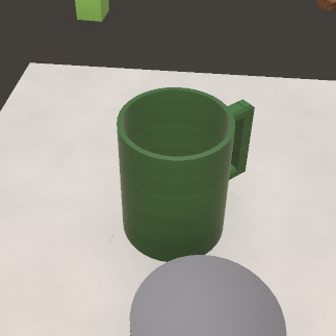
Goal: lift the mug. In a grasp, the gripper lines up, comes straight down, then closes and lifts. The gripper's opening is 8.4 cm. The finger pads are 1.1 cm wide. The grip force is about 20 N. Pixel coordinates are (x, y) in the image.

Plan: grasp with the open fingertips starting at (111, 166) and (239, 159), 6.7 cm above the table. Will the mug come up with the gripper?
Yes.
